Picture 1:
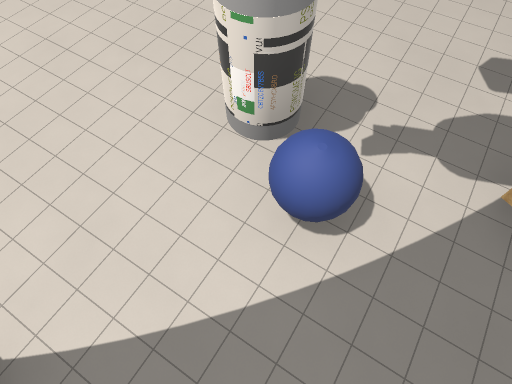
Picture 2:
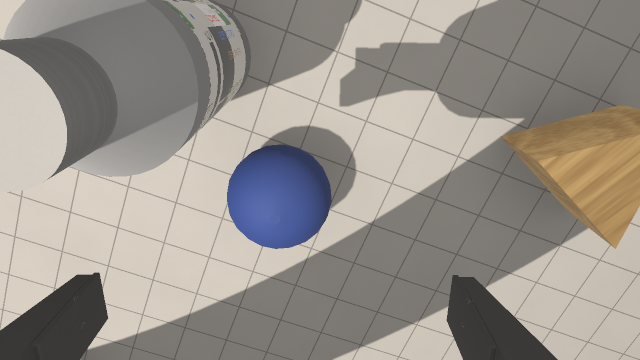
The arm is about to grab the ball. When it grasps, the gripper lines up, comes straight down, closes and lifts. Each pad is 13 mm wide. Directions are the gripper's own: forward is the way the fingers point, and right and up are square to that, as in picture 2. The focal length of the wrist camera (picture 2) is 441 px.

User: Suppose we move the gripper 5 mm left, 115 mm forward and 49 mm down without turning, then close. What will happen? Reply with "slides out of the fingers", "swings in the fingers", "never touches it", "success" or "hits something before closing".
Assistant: slides out of the fingers
